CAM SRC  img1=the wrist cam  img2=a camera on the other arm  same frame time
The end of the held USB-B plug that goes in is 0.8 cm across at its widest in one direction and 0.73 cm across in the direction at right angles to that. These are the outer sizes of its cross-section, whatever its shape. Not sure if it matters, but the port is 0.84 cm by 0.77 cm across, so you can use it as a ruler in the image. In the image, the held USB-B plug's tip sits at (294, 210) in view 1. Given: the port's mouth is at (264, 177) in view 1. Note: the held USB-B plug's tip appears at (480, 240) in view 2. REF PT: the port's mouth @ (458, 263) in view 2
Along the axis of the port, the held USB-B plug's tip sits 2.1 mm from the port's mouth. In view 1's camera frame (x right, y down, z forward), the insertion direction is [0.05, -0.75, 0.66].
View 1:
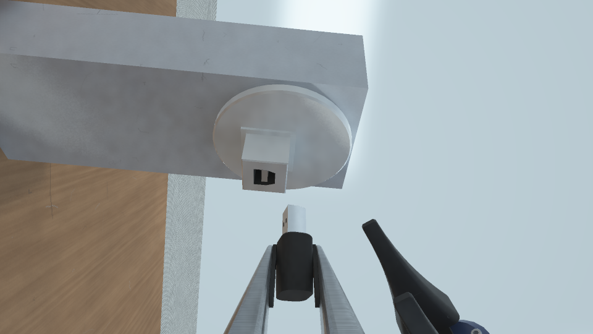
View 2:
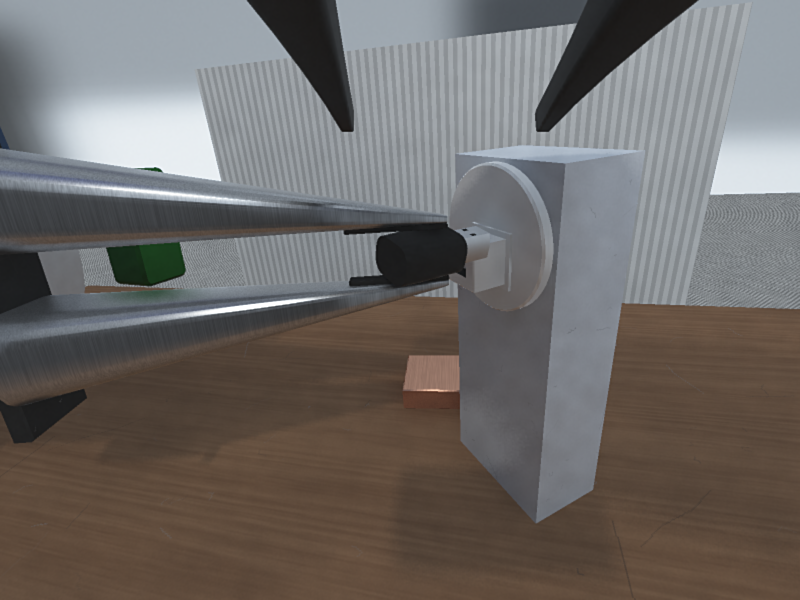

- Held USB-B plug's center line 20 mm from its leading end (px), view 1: (294, 260)

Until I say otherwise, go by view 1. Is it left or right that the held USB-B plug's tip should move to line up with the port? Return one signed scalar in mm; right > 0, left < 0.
-12.2
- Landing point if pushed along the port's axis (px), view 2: (486, 239)
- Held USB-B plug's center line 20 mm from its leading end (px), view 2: (428, 252)

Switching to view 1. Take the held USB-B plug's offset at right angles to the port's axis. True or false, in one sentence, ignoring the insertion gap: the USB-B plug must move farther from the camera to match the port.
False, it must not move farther from the camera.

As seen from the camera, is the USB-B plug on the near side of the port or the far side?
far

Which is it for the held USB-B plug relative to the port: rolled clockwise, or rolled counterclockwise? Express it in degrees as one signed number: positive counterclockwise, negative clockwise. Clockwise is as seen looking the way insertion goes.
-12

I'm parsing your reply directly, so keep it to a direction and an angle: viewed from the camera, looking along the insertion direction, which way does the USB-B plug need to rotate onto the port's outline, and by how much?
counterclockwise 12°
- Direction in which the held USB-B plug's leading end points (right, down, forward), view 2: [0.82, -0.23, 0.53]

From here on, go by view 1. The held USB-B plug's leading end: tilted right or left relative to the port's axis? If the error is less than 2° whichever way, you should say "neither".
Left

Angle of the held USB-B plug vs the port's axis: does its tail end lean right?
Yes
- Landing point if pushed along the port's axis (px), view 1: (294, 205)

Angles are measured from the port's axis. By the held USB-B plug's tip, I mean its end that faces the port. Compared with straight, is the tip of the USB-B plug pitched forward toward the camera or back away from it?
The tip is pitched forward toward the camera.

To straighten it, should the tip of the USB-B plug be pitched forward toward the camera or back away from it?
The tip should be pitched back away from the camera.
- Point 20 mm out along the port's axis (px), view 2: (406, 276)
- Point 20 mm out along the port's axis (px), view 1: (258, 224)
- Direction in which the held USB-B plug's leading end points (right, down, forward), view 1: [0.00, -0.84, 0.54]

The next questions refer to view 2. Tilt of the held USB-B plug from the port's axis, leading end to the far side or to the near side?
Far side
